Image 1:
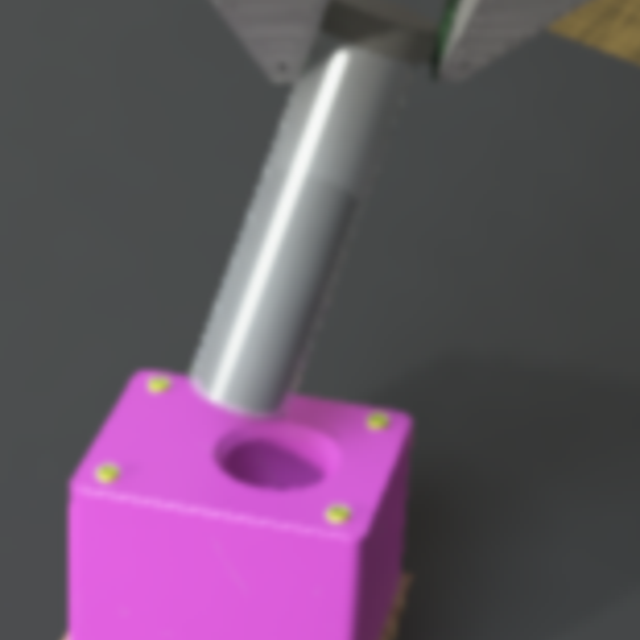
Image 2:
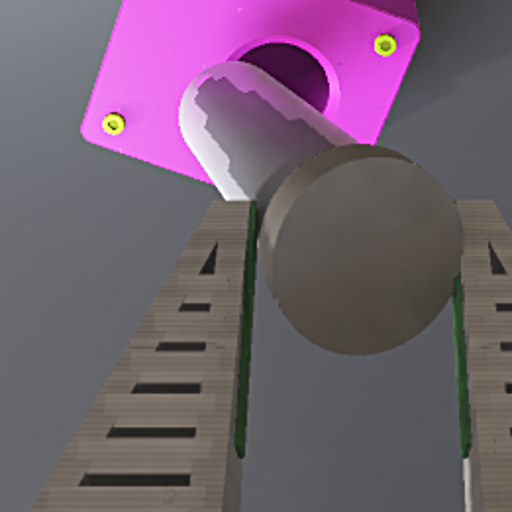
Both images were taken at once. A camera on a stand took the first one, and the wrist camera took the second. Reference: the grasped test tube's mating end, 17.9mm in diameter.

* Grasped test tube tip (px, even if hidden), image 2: (230, 112)
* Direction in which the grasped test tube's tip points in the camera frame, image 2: [-0.31, -0.11, 0.94]
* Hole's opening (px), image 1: (277, 455)
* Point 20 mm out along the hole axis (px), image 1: (282, 355)
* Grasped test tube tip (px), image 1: (236, 399)
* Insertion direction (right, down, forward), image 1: [-0.04, 0.89, 0.45]
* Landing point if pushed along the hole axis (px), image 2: (237, 88)
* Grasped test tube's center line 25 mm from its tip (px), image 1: (285, 267)
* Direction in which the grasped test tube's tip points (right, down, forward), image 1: [-0.33, 0.92, 0.23]
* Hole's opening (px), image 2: (277, 94)
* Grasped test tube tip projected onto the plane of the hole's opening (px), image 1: (234, 453)
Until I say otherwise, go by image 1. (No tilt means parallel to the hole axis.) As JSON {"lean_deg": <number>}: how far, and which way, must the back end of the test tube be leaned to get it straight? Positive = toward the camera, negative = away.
{"lean_deg": 13}
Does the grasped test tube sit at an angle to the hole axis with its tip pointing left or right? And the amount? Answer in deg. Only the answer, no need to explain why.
Left, 17°
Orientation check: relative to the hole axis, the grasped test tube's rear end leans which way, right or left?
Right
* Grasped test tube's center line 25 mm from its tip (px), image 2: (265, 147)
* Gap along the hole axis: 10.7 mm
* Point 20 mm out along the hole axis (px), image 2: (269, 141)
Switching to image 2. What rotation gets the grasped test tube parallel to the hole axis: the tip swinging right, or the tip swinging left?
Right
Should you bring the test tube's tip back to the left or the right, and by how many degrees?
The right, 15°
